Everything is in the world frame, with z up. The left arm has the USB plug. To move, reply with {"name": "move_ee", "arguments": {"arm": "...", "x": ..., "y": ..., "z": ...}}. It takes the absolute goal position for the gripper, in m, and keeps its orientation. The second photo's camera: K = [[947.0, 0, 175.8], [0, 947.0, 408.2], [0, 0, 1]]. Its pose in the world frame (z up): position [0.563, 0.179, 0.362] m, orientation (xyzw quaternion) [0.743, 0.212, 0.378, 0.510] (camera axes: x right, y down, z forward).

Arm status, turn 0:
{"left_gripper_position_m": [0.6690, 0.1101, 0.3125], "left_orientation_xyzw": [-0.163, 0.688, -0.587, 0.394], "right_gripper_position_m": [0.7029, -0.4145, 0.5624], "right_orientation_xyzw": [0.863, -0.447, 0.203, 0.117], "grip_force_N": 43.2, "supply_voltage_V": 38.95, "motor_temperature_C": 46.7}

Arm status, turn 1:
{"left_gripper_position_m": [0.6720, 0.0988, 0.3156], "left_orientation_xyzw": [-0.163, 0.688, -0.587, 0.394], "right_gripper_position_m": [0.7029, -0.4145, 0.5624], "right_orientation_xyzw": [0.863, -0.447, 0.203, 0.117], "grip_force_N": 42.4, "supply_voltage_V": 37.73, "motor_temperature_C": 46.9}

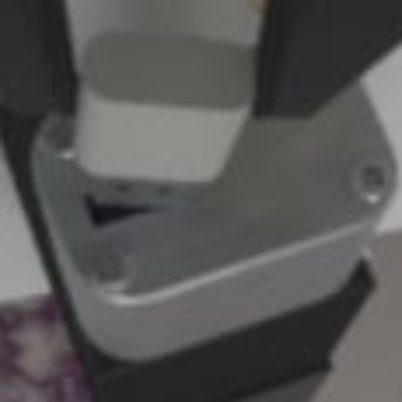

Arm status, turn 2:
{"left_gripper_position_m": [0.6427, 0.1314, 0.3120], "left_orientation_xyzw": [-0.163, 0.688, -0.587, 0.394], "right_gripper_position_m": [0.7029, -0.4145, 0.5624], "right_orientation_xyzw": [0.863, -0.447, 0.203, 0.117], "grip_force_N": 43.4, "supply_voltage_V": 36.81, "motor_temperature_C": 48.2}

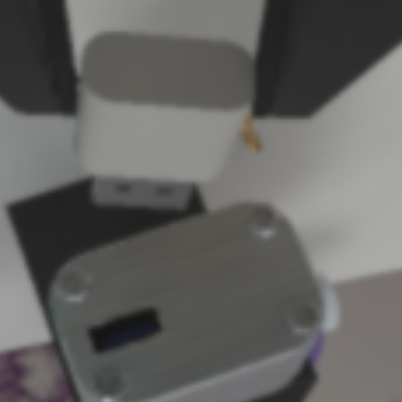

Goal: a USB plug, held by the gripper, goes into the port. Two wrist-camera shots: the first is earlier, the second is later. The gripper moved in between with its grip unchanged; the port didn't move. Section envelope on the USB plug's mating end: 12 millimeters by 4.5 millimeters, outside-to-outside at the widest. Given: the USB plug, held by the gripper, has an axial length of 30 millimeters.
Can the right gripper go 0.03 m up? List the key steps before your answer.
Now at [0.7029, -0.4145, 0.5624]
Move by [0.0000, 0.0000, 0.0300]
x: 0.7029 + 0.0000 = 0.7029
y: -0.4145 + 0.0000 = -0.4145
z: 0.5624 + 0.0300 = 0.5924
Answer: {"name": "move_ee", "arguments": {"arm": "right", "x": 0.7029, "y": -0.4145, "z": 0.5924}}
